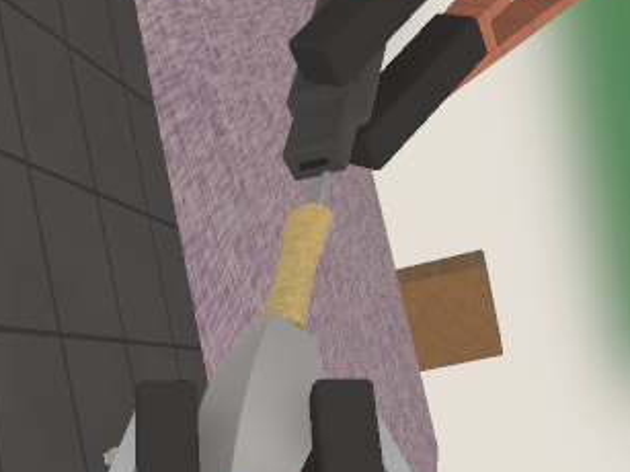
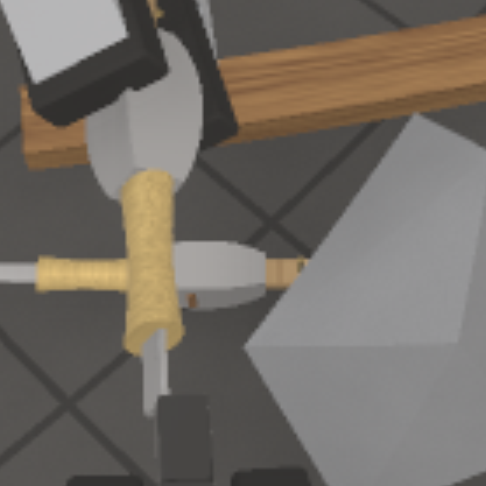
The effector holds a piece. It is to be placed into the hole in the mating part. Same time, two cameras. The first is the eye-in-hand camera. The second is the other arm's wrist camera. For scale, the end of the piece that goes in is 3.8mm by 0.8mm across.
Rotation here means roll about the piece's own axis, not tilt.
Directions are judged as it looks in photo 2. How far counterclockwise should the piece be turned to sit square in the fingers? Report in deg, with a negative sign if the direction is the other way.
-32

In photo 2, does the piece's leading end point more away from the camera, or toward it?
toward

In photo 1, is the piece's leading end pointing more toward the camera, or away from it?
away

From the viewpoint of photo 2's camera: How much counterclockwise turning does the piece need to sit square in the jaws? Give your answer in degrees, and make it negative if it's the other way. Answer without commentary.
-32

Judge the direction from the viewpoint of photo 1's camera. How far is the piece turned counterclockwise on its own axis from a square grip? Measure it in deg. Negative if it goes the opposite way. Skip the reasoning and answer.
-32

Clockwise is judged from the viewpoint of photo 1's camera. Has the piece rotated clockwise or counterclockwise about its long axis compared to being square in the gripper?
clockwise
